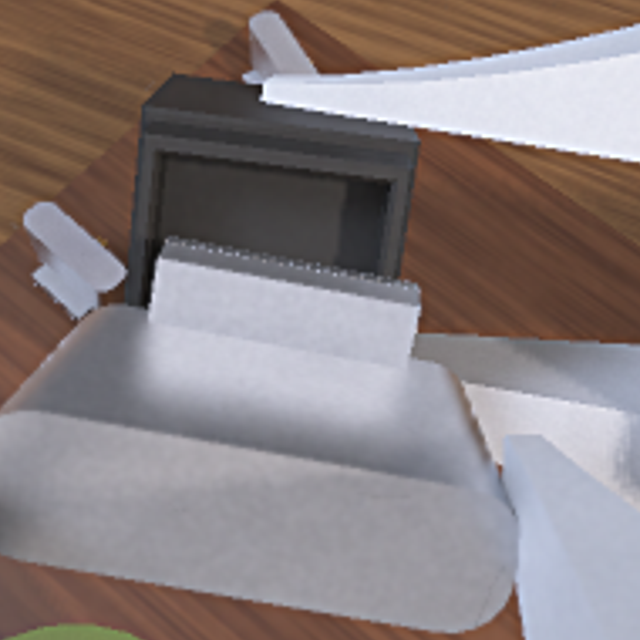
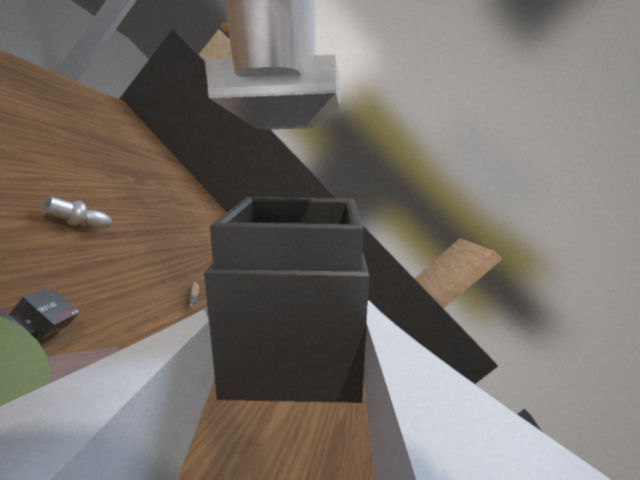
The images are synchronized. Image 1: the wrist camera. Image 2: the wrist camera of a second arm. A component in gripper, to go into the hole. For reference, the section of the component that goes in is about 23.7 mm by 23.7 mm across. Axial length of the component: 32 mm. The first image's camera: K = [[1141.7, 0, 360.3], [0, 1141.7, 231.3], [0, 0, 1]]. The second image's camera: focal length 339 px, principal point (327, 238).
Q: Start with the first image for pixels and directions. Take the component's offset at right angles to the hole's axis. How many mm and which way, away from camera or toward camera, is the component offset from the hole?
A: 1.5 mm away from the camera.

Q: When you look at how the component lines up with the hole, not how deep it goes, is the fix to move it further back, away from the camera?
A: No

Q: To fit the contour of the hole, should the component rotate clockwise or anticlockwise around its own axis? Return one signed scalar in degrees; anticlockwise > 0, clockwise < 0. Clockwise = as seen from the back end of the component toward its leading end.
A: 3

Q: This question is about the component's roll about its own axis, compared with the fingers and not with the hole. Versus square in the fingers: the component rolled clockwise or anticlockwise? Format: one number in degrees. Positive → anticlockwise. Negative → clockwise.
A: -11

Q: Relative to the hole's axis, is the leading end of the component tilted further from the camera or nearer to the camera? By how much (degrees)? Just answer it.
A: nearer, 2°

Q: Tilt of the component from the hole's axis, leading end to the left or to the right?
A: right

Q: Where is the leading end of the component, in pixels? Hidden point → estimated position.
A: (275, 353)

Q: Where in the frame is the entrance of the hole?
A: (262, 281)

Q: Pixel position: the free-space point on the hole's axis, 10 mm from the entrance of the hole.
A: (259, 308)

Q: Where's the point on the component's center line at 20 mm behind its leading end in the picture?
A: (259, 446)

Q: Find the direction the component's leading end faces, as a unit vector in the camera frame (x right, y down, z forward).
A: [0.00, -0.29, 0.96]

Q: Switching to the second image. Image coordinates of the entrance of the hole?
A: (294, 209)

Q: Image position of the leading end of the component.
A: (285, 127)

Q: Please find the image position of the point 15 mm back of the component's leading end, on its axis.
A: (281, 52)

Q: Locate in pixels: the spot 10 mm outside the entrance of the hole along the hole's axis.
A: (293, 167)

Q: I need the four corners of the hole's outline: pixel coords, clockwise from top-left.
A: (224, 221), (252, 198), (346, 199), (351, 223)

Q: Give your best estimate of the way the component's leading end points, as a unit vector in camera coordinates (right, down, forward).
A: [0.03, 0.96, 0.26]

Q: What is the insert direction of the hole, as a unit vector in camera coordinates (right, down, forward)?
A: [-0.01, 0.96, 0.30]

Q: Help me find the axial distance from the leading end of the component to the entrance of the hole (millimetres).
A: 18.9 mm

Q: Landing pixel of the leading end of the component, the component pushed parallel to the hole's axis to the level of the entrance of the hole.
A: (287, 210)

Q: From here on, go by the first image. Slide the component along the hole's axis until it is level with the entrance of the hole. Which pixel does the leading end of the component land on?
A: (280, 295)

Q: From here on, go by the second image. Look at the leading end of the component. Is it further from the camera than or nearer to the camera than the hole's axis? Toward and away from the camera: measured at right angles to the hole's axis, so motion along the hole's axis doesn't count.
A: nearer

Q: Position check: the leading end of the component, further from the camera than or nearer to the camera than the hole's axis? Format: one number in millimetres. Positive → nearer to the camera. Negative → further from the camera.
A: 2.0
